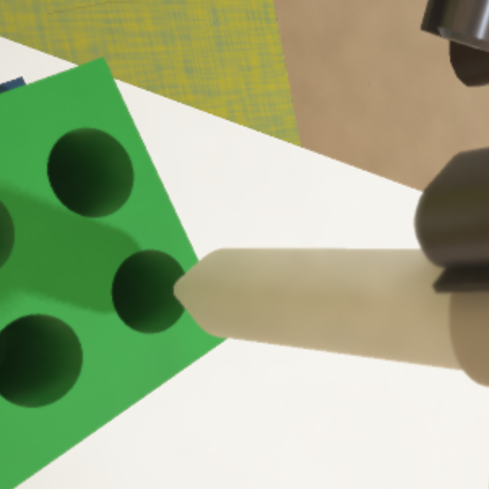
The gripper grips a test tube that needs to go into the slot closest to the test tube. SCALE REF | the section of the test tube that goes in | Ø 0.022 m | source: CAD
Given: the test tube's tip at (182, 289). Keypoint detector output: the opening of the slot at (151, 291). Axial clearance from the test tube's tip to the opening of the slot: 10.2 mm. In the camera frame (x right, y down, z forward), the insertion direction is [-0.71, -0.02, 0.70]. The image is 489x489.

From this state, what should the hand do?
Shift the test tube 0.8 mm toward the bottom of the picture and 3.3 mm to the near side. Then guide it straight in.
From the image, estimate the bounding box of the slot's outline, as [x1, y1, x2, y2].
[111, 249, 188, 333]
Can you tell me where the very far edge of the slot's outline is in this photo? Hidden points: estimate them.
(188, 292)
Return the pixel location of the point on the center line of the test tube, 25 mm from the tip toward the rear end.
(239, 293)
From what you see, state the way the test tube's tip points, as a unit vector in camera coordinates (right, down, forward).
[-0.73, -0.04, 0.69]
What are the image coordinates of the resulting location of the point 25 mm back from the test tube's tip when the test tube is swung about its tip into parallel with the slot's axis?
(238, 291)
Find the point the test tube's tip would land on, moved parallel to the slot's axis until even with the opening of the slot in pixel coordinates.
(162, 289)
